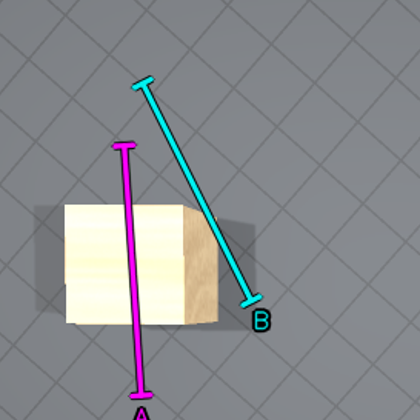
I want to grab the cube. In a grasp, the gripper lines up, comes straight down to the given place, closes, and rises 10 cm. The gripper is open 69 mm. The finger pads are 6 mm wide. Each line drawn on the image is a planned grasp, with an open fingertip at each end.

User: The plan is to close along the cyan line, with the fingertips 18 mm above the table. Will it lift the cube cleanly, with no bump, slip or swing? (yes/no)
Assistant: no
